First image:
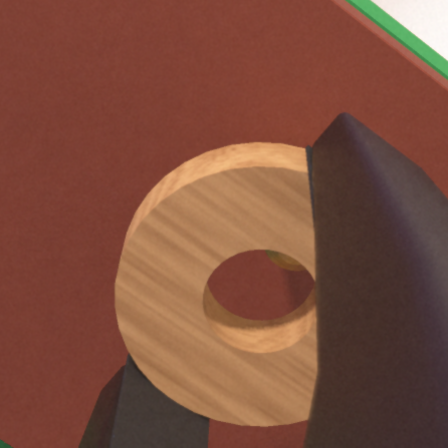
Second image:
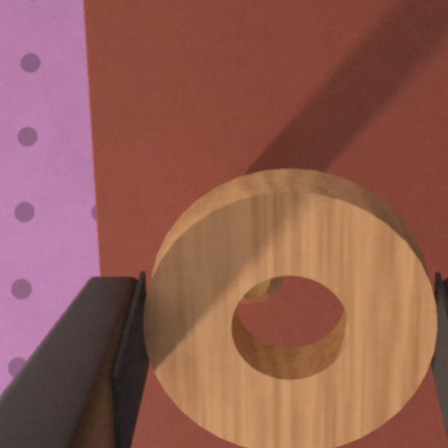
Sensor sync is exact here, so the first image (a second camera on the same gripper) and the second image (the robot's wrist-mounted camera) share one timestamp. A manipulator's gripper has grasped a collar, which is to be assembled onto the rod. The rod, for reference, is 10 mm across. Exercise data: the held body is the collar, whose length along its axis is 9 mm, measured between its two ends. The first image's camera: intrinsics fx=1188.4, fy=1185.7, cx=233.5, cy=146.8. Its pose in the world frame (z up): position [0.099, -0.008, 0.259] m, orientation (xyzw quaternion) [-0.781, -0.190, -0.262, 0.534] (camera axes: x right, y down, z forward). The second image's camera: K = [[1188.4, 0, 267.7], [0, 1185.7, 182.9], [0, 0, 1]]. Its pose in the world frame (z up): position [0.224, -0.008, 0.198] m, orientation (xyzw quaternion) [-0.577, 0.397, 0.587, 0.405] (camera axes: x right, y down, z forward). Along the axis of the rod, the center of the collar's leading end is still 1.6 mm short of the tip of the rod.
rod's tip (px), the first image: (297,246)
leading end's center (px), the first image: (260,271)
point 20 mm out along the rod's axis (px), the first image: (302,313)
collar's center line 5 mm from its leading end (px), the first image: (260,287)
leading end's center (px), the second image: (289,298)
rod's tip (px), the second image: (249,279)
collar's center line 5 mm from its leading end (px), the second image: (289,314)
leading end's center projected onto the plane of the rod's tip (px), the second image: (289,293)
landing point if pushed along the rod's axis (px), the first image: (260,266)
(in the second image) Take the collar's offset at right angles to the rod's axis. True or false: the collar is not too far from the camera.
False
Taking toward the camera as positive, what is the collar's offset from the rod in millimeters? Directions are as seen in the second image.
-2 mm
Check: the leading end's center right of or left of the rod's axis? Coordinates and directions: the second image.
right
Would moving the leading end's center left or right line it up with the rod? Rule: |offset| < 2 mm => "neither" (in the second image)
left
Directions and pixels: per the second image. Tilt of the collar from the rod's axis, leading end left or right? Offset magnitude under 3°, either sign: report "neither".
neither
